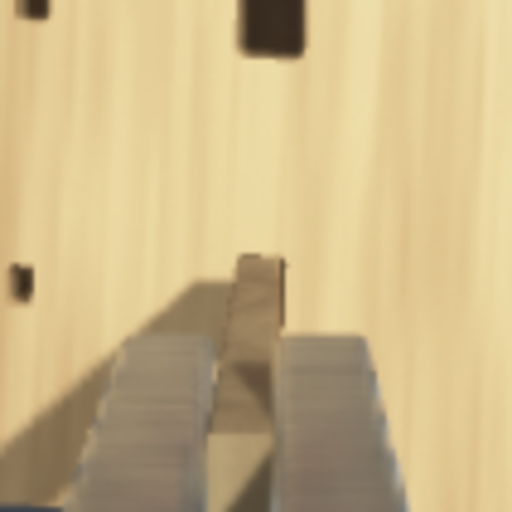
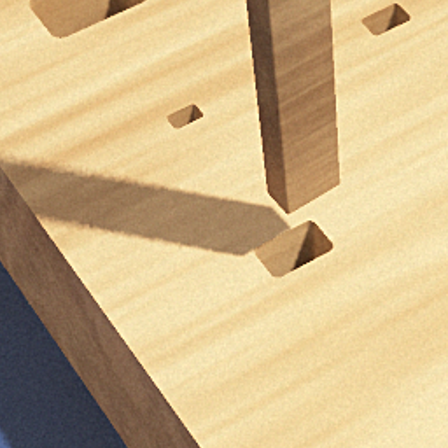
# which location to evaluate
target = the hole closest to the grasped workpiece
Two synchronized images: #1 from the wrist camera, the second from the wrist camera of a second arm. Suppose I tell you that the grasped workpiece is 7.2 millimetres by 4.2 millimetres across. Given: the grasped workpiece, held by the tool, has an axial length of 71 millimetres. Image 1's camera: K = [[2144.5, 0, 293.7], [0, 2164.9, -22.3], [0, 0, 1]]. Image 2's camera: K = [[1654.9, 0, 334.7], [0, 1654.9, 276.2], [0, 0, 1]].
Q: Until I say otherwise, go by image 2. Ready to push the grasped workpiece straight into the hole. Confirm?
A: Not yet. Twist the grasped workpiece 2° clockwise, as seen from its tail end. Shift the grasped workpiece 1.4 mm left and 0.7 mm closer to the camera. Then guide it straight in.
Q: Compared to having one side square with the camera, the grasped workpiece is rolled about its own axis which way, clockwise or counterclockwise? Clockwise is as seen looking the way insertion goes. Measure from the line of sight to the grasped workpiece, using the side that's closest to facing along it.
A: Counterclockwise
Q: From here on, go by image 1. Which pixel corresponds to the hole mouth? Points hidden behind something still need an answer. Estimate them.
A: (259, 295)
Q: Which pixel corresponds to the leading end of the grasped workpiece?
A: (258, 293)
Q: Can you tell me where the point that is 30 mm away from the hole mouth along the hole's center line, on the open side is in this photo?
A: (249, 342)
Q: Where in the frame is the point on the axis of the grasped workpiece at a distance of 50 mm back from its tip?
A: (246, 412)
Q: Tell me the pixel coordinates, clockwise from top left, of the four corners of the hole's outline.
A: (235, 253), (286, 255), (283, 337), (232, 335)
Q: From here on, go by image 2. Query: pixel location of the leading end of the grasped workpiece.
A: (303, 187)
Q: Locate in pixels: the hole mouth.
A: (293, 248)
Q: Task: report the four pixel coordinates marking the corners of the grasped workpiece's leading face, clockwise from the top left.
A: (265, 191), (319, 159), (341, 183), (287, 215)
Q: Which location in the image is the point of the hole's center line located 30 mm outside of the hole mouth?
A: (284, 63)
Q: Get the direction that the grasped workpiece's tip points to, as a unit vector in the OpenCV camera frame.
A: [0.03, 0.57, 0.82]
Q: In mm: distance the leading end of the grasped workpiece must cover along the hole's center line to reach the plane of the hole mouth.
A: 9.9 mm
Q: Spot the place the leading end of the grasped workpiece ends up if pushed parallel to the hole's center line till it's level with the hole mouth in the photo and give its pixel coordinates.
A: (305, 243)
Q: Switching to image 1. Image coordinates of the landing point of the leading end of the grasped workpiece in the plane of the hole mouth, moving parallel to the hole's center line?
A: (261, 279)
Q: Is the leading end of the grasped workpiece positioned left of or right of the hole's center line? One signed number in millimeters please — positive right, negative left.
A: 0.2
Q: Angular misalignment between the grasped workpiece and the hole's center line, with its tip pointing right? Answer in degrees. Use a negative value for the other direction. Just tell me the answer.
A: -1
